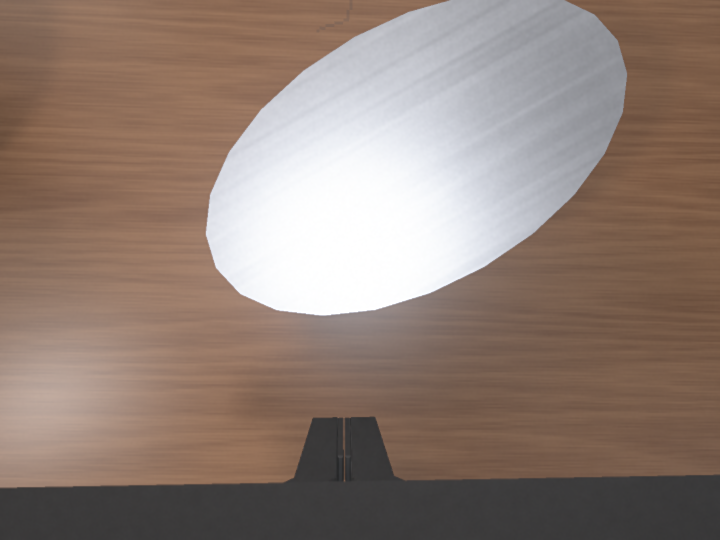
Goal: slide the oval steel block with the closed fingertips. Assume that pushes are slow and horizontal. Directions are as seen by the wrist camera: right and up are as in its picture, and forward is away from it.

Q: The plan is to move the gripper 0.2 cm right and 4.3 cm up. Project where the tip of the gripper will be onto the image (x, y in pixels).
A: [351, 253]

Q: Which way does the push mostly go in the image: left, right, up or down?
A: up

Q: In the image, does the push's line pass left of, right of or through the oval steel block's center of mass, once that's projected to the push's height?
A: Left of it

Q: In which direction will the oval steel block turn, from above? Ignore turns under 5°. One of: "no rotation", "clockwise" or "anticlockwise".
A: clockwise
